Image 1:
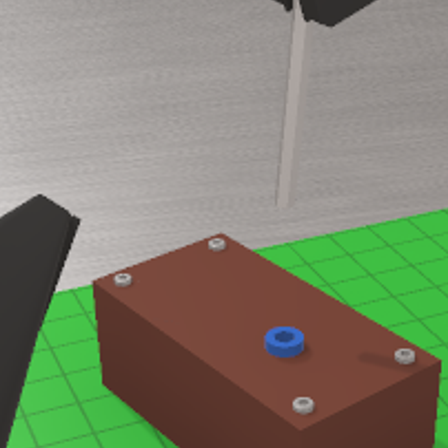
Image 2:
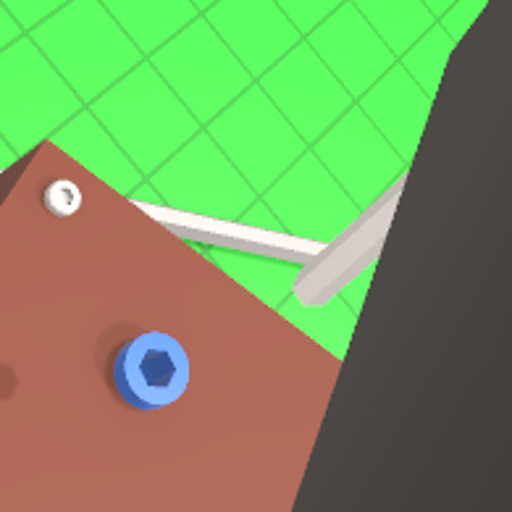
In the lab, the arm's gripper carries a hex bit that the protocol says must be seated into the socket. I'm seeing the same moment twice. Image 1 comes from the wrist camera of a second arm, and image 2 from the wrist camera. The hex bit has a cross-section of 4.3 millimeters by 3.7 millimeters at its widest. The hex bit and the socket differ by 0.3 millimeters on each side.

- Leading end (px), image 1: (284, 204)
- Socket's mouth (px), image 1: (284, 336)
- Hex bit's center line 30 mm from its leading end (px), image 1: (297, 69)
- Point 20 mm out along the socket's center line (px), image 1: (284, 255)
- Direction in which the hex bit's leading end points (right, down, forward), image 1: [-0.04, 0.75, 0.66]
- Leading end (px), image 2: (309, 290)
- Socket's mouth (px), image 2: (157, 368)
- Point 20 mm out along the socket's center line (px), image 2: (248, 322)
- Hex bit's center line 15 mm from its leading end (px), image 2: (376, 229)
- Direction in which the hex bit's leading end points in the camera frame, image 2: [-0.51, 0.54, 0.67]
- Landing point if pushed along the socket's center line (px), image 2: (157, 366)
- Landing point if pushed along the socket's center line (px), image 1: (284, 337)
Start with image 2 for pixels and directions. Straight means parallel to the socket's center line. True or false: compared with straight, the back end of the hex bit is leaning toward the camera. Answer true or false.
true
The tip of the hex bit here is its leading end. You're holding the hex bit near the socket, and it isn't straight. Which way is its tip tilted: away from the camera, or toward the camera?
away
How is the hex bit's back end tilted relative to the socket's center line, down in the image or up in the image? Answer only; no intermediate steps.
Up
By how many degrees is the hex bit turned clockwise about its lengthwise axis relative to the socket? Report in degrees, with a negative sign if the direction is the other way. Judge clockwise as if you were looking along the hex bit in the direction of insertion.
-4
